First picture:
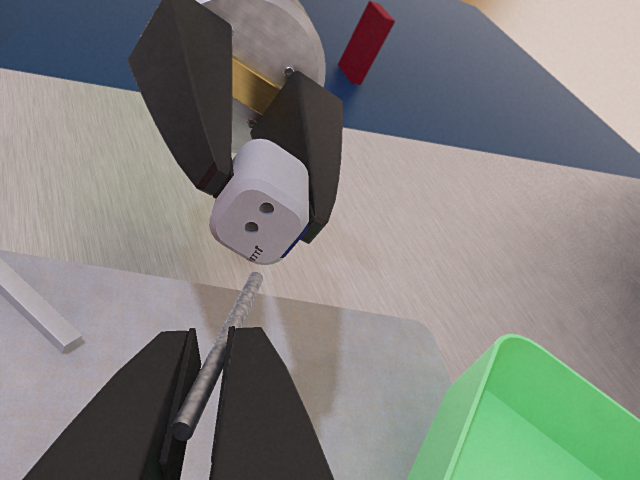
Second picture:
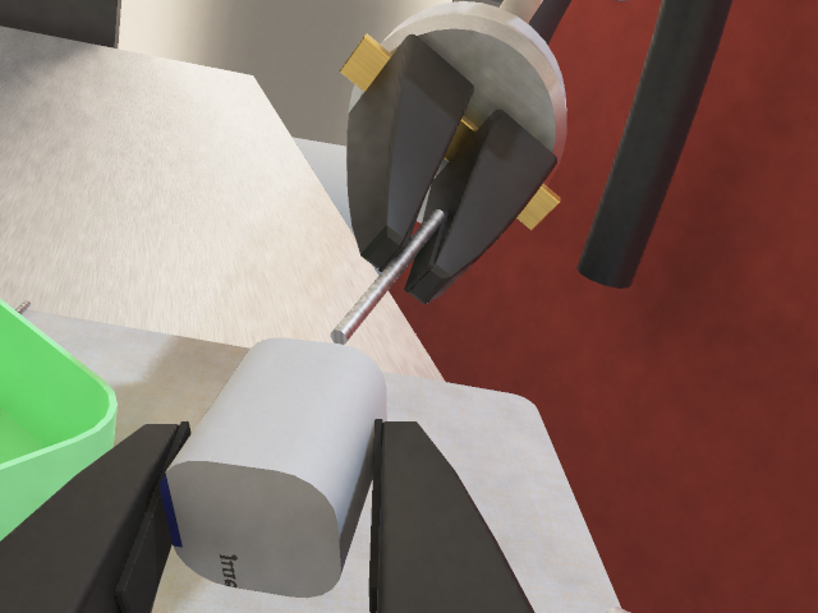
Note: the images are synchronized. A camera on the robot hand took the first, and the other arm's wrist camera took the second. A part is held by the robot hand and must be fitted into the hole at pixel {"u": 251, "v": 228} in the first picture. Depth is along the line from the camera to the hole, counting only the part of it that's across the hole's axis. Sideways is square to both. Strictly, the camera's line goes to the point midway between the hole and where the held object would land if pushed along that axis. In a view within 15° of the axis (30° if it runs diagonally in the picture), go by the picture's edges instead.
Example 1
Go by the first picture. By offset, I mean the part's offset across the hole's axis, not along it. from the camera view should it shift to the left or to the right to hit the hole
to the left
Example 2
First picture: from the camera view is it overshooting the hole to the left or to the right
to the right
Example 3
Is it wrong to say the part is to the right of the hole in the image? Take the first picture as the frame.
No
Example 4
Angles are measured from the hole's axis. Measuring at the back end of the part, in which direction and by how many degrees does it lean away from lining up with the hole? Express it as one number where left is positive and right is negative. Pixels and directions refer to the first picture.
+8.7°
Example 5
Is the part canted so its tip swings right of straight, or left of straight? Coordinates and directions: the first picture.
Right
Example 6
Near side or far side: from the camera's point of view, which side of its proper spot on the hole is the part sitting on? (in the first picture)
Far side
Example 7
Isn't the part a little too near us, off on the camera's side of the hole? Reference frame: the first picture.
No
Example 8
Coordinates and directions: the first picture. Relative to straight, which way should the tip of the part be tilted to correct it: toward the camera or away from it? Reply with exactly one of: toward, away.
toward
